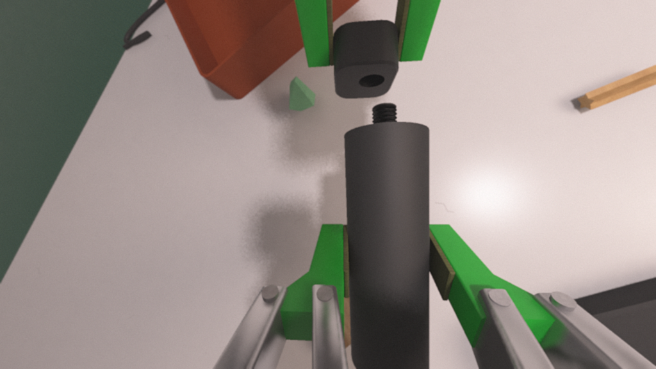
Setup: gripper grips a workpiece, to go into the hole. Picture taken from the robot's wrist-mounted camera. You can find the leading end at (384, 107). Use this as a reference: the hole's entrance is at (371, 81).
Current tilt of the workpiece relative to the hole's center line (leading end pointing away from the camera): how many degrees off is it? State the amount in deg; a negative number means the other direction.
0
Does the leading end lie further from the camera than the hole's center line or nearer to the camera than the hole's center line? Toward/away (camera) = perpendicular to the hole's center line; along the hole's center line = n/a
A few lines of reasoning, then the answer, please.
Leading end at (384, 107), hole at (371, 81)
Gap along the axis ≈ 12.2 mm
Pushed straight in, it lands at (383, 78)
Its miss has a component of 1.6 px nearer to the camera
Scale that way ≈ 1.21 px/mm
Offset = 1.6 / 1.21 = 1.3 mm
=> nearer
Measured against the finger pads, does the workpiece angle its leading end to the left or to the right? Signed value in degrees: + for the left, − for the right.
0
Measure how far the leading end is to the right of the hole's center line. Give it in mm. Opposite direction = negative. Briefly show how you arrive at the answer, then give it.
Leading end at (384, 107), hole at (371, 81)
Gap along the axis ≈ 12.2 mm
Pushed straight in, it lands at (383, 78)
Its miss has a component of 11.9 px to the right
Scale that way ≈ 2.49 px/mm
Offset = 11.9 / 2.49 = 4.8 mm
=> 4.8
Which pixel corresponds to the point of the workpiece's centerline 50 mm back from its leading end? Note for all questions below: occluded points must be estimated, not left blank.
(386, 230)
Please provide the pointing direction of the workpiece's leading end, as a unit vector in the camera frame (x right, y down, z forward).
[-0.01, -1.00, 0.03]
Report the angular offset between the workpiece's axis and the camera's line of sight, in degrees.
69°
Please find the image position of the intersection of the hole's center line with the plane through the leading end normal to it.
(372, 109)
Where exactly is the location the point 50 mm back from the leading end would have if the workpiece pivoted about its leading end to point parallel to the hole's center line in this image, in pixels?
(387, 230)
